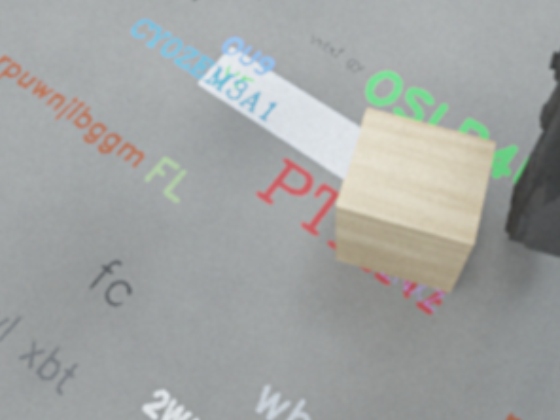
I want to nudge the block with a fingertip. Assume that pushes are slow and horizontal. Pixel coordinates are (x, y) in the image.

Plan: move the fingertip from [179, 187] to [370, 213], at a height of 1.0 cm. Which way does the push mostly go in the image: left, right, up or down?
right

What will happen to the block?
It slides along with almost no turn.
